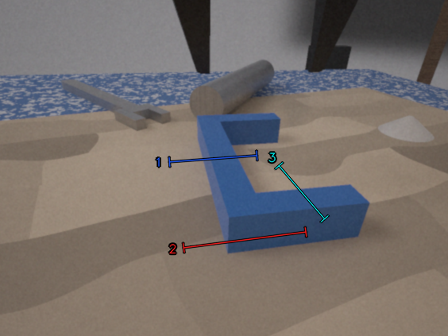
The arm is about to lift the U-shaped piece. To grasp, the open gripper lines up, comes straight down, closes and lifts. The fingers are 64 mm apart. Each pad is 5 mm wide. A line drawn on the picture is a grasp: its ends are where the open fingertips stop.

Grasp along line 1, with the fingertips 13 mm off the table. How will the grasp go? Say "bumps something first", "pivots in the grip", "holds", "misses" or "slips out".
holds
